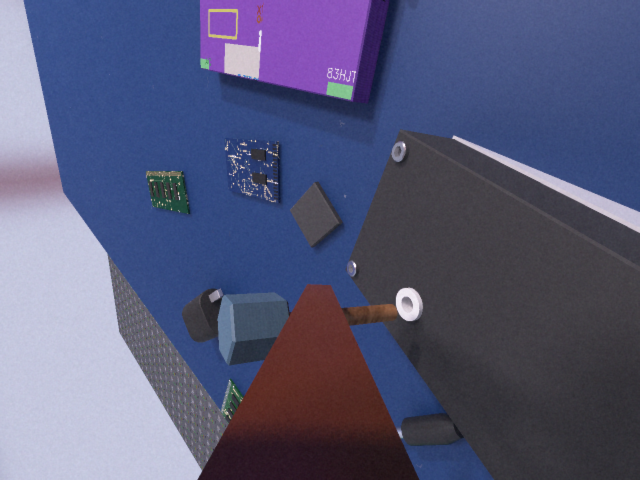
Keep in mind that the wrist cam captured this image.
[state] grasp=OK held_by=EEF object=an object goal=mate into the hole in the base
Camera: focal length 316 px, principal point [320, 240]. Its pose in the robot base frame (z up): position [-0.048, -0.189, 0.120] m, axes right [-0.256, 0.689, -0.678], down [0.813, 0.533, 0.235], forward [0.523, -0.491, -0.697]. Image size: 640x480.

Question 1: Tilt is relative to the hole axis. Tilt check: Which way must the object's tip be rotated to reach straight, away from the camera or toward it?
The tip must be rotated 2° toward the camera.
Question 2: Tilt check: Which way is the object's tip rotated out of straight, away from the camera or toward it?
The tip is rotated 2° away from the camera.
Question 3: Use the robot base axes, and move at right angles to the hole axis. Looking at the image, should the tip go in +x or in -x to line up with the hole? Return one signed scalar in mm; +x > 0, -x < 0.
4
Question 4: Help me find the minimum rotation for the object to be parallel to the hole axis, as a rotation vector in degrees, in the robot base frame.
[-1, 3, 1]
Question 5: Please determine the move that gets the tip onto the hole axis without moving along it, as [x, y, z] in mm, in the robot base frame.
[3.9, -4.4, -1.7]
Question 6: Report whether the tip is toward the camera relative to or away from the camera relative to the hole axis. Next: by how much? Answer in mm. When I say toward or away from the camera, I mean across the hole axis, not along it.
Toward, 6 mm
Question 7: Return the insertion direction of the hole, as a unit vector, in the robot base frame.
[0.00, 0.36, -0.93]
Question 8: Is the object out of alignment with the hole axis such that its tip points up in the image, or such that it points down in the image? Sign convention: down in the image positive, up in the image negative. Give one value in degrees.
3
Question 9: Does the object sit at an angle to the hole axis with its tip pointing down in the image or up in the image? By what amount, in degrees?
Down, 3 deg
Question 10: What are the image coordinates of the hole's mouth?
[407, 304]
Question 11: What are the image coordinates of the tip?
[393, 312]
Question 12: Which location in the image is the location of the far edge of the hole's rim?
[401, 305]
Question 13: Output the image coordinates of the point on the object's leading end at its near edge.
[397, 311]
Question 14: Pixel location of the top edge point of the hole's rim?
[405, 296]
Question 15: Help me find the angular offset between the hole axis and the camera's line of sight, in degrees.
48 deg
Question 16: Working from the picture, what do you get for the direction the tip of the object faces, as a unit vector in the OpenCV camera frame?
[0.87, 0.04, 0.49]
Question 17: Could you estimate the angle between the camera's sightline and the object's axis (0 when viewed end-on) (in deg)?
48 deg
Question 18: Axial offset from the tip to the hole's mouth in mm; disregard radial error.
11 mm
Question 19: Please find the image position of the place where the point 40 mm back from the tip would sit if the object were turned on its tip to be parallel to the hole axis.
[250, 337]
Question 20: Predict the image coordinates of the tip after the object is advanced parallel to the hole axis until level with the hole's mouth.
[422, 306]
